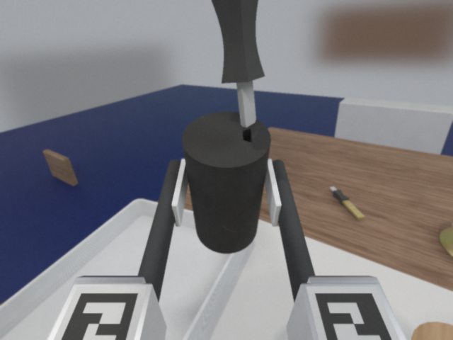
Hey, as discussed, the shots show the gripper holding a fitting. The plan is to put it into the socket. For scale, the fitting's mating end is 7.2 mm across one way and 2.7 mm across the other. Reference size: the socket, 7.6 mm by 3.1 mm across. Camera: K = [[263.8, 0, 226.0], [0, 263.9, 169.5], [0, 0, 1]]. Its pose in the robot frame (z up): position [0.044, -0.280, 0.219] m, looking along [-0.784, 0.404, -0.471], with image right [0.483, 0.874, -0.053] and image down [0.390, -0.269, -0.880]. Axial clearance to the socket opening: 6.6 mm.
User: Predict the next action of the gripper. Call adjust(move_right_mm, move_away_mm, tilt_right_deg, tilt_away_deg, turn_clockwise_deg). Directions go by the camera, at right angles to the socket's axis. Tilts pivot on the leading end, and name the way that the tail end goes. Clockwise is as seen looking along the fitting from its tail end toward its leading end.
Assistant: adjust(0.0, 2.9, 9, -21, -32)

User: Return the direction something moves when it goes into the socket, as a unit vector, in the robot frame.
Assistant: [-0.29, 0.10, -0.95]

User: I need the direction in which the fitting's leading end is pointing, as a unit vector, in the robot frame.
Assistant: [0.09, 0.03, -1.00]

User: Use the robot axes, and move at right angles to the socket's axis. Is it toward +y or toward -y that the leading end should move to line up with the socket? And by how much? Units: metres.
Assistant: 0.0016 m +y
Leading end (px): (247, 124)
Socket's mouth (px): (247, 135)
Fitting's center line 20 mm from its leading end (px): (241, 59)
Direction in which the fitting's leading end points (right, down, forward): [0.13, 0.90, 0.41]
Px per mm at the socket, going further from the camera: 1.8
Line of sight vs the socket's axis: 52°
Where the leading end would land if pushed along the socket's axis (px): (246, 140)
